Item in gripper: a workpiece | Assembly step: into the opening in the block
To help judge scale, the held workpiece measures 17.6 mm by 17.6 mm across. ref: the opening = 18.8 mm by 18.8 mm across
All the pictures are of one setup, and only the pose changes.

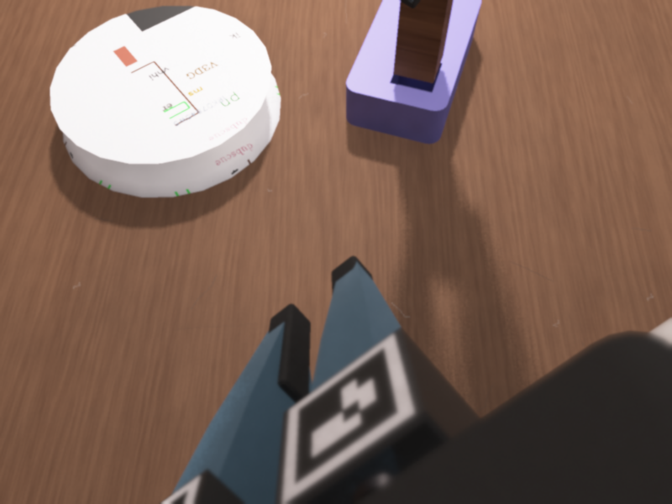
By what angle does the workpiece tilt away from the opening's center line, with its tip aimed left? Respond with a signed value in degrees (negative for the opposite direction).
0
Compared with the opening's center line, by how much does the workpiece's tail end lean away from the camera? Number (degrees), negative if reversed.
0
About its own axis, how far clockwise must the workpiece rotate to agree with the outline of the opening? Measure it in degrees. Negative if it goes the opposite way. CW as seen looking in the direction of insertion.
0
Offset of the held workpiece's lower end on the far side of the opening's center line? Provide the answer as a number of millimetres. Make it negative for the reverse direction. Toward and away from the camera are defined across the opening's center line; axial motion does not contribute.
-0.2
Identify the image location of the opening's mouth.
[416, 73]

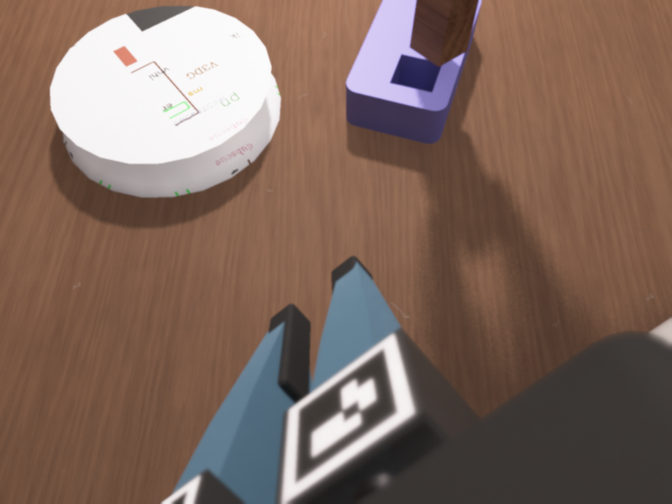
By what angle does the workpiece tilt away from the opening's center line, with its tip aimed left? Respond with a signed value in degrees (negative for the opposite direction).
1
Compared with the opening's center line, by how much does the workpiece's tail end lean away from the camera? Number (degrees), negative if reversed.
7
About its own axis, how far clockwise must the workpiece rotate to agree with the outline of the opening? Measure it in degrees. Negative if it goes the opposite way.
-31
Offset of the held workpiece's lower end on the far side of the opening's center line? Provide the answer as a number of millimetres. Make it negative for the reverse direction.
8.5
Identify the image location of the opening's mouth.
[416, 73]

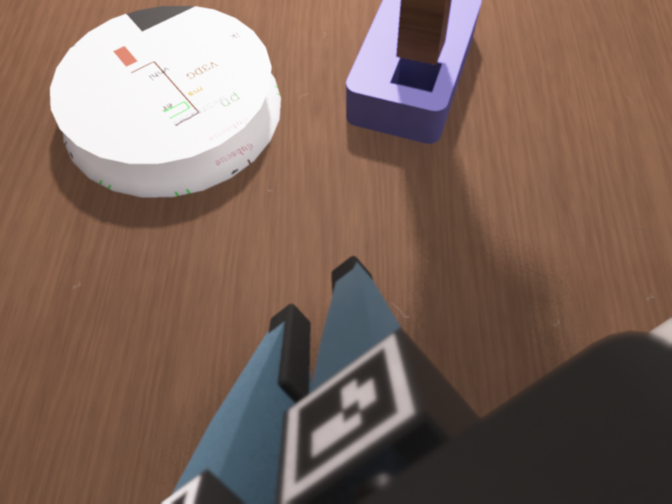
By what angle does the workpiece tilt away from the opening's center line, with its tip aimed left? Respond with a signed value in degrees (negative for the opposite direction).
-1
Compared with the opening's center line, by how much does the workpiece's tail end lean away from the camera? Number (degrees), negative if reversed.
7
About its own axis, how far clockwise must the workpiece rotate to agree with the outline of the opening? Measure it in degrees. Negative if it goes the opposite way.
0
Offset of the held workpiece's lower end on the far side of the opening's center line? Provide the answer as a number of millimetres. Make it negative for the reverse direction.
6.3
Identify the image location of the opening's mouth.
[416, 73]

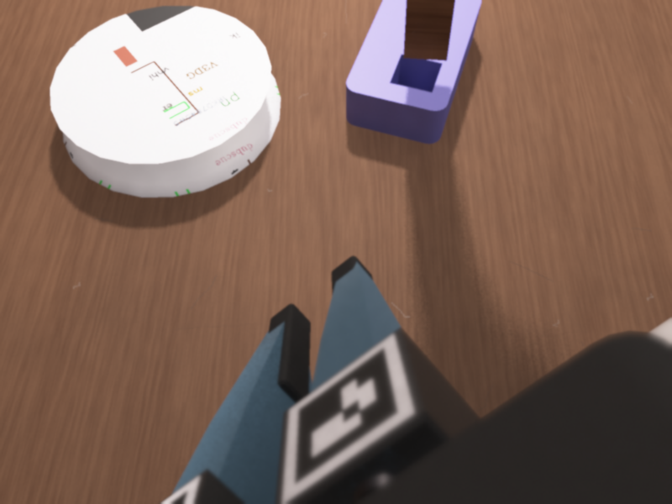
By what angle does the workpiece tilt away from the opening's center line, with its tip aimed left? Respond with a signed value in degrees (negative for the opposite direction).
-2
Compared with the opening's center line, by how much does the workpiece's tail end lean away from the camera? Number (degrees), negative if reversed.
-4
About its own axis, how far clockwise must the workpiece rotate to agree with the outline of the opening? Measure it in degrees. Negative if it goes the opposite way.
10
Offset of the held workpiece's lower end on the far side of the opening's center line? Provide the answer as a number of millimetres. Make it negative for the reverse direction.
-0.5
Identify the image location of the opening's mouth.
[416, 73]

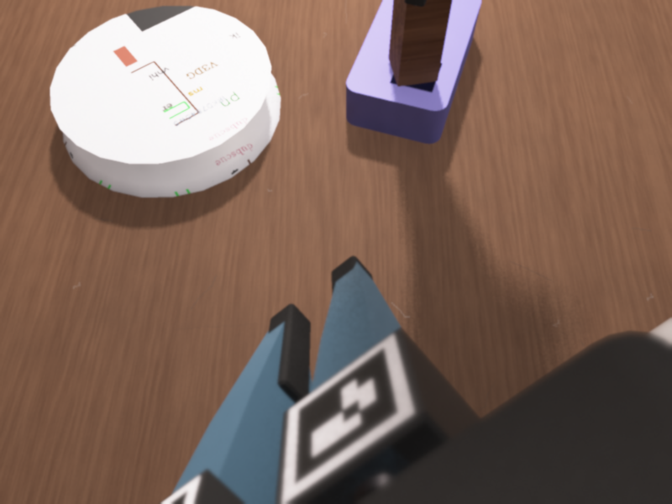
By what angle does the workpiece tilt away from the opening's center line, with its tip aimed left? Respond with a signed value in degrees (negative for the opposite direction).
0
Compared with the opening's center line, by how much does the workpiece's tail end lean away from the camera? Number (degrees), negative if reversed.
0
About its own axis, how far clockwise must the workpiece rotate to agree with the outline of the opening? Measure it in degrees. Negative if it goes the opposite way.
29
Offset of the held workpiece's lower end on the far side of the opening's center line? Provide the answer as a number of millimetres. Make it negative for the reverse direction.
0.2
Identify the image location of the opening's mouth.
[416, 73]

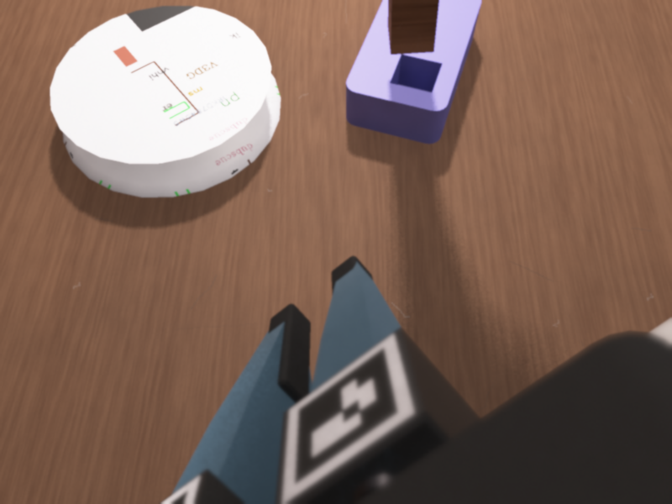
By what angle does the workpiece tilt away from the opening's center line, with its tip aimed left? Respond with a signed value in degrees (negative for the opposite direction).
-3
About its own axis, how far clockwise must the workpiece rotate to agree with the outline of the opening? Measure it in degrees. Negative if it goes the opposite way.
20
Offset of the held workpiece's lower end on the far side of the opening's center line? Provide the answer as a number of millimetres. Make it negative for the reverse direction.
0.6
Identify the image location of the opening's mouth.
[416, 73]

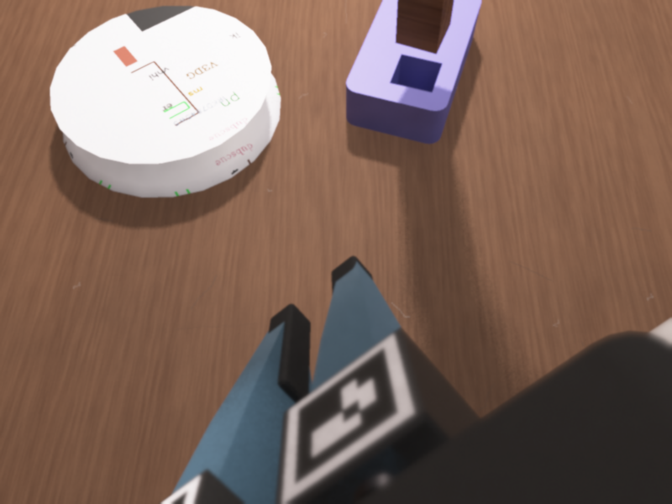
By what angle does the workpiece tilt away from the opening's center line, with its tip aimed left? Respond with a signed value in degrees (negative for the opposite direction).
-2
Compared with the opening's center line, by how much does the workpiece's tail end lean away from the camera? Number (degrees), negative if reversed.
-4
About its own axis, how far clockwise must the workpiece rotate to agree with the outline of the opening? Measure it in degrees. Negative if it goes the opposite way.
-5
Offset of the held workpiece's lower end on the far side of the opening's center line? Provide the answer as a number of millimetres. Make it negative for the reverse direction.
2.1
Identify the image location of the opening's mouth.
[416, 73]

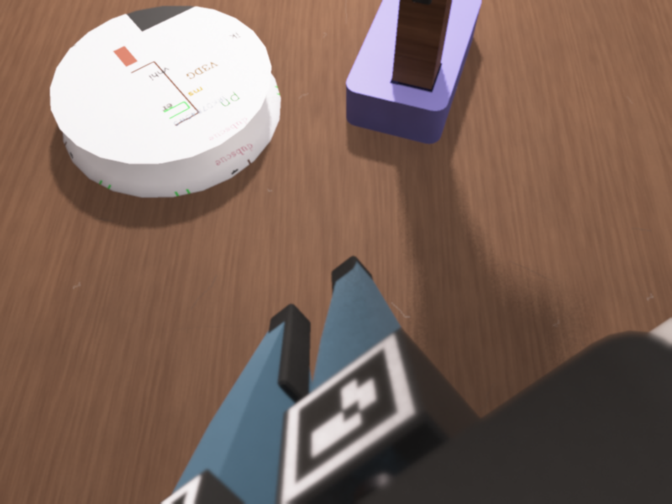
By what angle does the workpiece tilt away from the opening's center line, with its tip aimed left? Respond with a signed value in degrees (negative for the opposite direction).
0
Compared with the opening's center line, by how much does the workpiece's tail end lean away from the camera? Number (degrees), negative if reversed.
0
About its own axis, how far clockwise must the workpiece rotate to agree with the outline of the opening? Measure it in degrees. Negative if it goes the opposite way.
0
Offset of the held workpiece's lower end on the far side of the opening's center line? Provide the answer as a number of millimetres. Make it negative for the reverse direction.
0.0
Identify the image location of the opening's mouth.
[416, 73]
